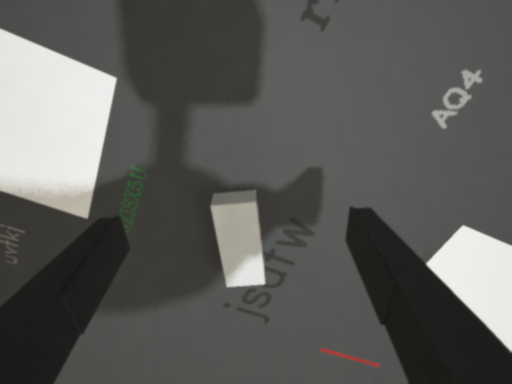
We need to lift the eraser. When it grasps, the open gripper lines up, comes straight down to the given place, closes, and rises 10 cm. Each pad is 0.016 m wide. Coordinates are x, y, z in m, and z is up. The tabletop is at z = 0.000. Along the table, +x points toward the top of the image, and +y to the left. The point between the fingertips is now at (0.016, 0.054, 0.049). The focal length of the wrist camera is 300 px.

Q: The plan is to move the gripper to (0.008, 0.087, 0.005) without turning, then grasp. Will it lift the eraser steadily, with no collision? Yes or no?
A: No
